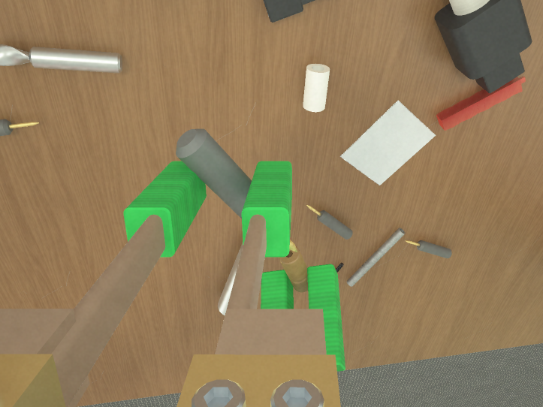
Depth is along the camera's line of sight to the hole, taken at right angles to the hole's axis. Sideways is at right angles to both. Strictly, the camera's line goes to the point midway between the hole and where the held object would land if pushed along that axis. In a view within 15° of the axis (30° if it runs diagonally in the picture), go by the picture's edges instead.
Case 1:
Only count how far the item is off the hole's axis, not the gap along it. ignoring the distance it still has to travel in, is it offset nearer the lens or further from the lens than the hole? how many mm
nearer the lens, 3.8 mm
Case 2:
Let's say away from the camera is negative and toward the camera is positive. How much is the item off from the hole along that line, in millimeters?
+3.8 mm
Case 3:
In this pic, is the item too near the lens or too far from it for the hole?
Too near
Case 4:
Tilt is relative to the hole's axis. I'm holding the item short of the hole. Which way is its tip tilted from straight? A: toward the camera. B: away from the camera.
A
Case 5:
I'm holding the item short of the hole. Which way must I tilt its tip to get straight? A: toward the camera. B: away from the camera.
B
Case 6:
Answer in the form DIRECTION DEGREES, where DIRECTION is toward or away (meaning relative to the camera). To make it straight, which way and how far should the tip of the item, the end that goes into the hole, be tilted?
away 7
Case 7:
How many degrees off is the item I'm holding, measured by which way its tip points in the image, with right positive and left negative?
14°
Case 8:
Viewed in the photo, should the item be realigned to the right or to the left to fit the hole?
Left
